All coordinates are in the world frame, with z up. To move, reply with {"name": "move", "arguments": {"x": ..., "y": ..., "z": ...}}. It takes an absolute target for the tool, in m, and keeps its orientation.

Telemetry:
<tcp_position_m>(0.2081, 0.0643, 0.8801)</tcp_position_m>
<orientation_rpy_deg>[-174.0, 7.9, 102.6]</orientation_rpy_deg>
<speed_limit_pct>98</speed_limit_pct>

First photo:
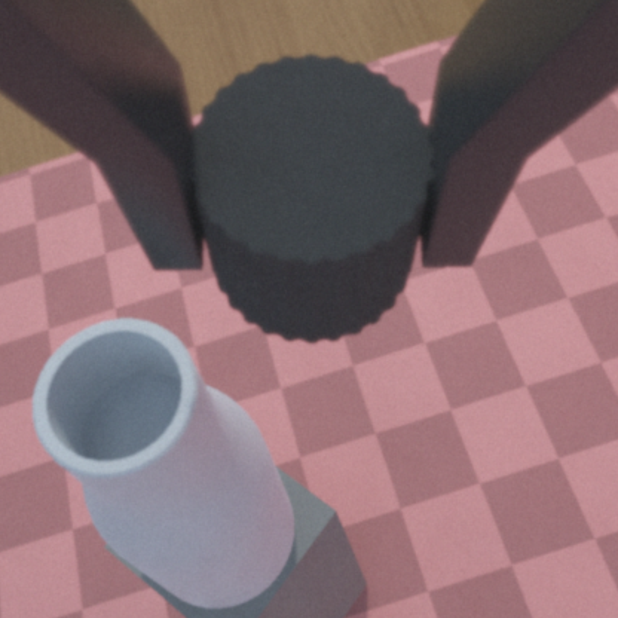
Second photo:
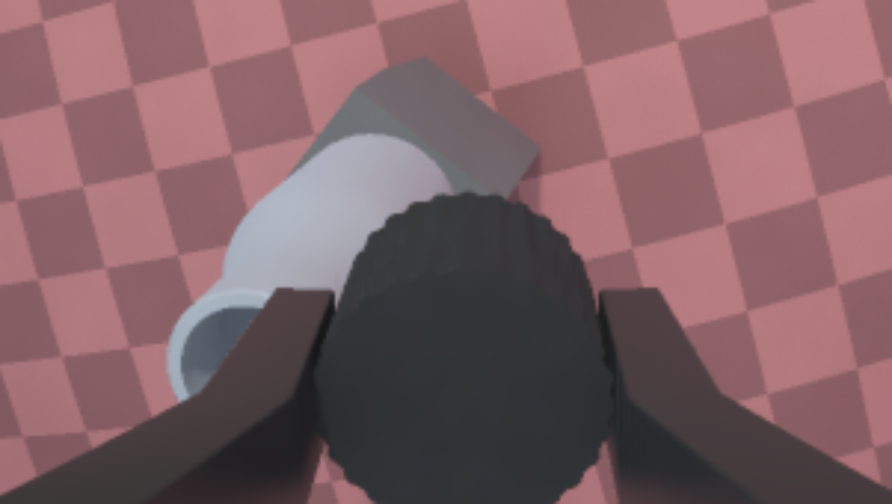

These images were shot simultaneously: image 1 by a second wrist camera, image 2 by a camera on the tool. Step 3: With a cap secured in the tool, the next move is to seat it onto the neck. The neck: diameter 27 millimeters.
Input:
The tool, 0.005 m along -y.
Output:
{"name": "move", "arguments": {"x": 0.2081, "y": 0.0593, "z": 0.8801}}
